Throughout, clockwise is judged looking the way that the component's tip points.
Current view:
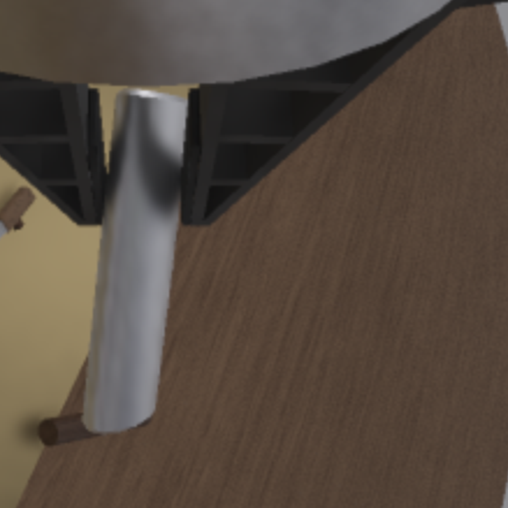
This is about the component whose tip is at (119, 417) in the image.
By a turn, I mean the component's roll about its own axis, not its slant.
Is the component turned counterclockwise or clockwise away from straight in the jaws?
Clockwise

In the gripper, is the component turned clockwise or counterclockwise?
Clockwise
